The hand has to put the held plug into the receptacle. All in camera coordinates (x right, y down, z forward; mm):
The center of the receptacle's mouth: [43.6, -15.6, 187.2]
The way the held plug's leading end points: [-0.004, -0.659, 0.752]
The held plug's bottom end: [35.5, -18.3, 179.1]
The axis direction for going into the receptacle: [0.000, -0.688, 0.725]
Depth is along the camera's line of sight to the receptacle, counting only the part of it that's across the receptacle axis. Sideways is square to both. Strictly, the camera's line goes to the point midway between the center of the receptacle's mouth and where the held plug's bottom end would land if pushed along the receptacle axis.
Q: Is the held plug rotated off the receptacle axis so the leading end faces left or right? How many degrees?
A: left, 1 degree
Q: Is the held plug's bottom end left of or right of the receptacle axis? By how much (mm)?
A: left, 5.1 mm
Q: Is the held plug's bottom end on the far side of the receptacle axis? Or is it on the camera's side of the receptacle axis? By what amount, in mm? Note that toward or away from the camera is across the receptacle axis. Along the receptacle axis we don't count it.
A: camera's side, 9.8 mm
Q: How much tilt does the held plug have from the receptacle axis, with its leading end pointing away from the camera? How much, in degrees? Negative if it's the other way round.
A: 2
